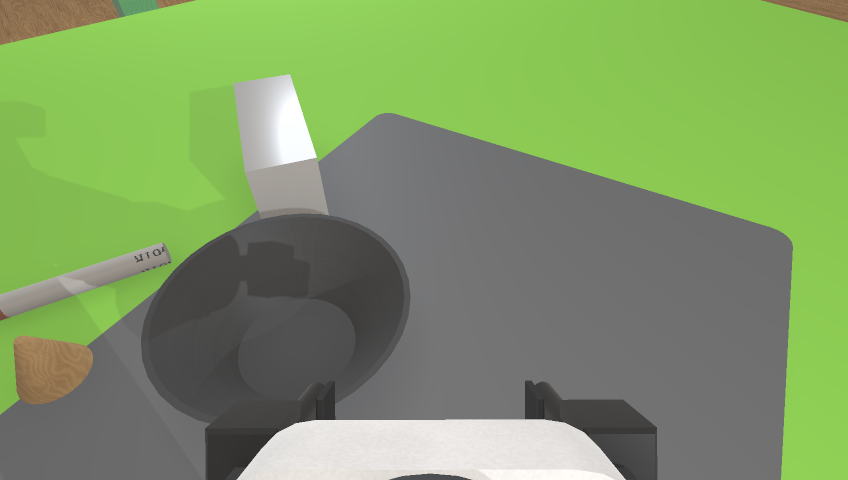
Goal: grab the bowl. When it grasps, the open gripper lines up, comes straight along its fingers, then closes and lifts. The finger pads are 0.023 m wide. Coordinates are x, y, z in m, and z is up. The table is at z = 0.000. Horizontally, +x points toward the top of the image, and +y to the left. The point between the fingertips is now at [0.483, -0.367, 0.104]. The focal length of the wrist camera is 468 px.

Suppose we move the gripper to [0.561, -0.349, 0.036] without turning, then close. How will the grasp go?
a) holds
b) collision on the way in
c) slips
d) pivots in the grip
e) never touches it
d

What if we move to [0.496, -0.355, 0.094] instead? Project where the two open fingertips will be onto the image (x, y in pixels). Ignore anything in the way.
[312, 392] and [483, 392]

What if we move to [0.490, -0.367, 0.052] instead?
[355, 452] and [504, 452]

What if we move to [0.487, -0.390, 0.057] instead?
[411, 455] and [565, 454]

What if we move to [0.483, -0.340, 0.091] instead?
[263, 431] and [441, 431]

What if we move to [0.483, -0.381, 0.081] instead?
[382, 443] and [554, 442]

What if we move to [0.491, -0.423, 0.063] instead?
[493, 440] and [649, 439]

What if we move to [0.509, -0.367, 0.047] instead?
[361, 414] and [498, 414]
